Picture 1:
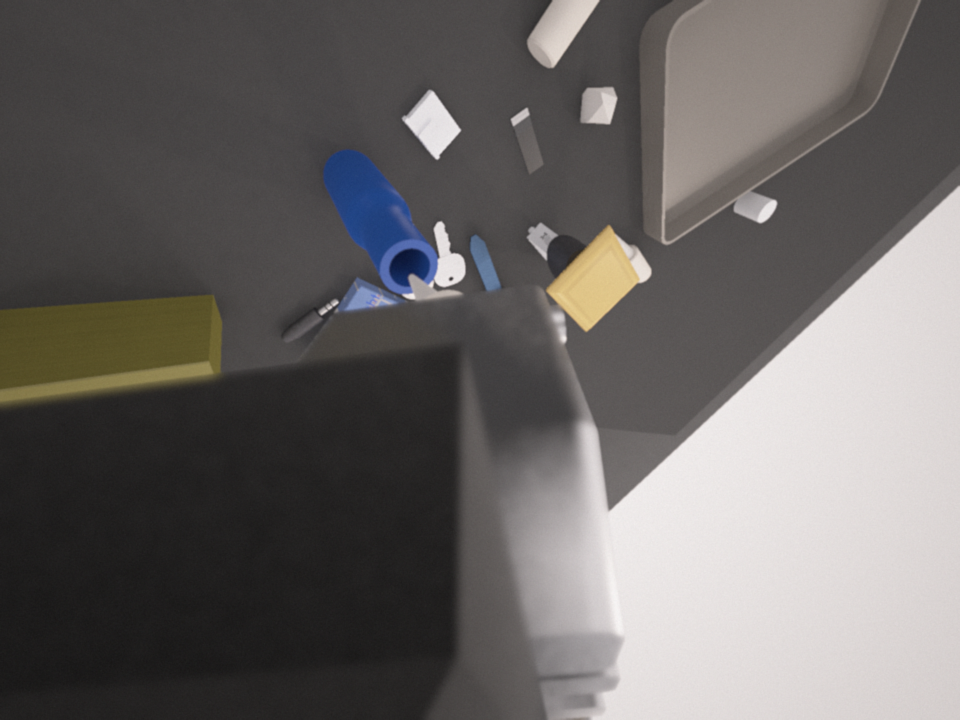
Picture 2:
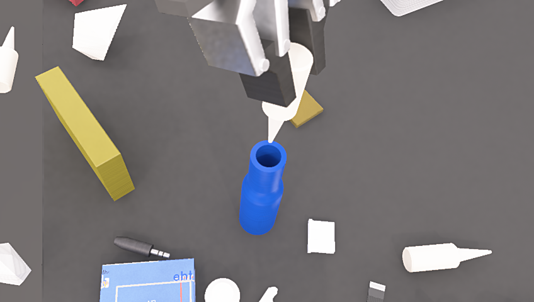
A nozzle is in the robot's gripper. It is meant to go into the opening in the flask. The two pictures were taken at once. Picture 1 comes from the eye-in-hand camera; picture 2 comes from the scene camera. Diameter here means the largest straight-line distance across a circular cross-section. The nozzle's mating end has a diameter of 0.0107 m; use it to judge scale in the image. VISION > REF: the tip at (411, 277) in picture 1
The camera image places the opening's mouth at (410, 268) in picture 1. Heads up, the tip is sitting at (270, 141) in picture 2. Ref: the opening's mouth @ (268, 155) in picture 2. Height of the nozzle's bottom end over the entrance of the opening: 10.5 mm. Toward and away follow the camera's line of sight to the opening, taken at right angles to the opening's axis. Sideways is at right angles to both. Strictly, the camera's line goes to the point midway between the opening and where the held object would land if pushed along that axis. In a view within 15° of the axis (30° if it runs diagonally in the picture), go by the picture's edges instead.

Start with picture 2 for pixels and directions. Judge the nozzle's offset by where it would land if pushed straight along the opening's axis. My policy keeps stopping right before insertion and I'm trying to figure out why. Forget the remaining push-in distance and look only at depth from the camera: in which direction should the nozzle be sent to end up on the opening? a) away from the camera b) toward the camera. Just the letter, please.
b

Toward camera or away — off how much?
4 mm away from the camera.

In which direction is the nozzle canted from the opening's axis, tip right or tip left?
left

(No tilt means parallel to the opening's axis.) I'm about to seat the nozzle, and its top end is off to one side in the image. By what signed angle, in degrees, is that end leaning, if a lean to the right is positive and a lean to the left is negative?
3.0°

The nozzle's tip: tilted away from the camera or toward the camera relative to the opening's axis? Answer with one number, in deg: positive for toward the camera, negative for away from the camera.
+5.7

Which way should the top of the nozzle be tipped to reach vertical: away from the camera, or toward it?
toward

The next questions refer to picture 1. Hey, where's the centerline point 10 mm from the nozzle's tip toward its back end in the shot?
(421, 290)

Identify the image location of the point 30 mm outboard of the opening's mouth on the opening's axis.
(440, 315)

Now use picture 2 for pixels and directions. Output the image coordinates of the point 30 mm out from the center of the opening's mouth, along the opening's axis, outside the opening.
(273, 128)

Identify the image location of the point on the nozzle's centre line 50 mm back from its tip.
(287, 79)

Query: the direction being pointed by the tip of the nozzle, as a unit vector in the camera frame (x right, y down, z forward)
[-0.15, 0.56, 0.82]

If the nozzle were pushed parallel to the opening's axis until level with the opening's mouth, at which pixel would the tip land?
(268, 150)

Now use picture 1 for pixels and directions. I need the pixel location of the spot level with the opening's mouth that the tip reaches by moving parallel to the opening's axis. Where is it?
(402, 262)

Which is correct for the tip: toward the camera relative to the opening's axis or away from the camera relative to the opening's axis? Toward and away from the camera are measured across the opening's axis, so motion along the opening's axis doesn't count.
toward

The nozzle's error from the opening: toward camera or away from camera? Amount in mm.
Toward camera, 3 mm.

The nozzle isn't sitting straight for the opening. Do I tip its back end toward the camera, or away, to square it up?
Away
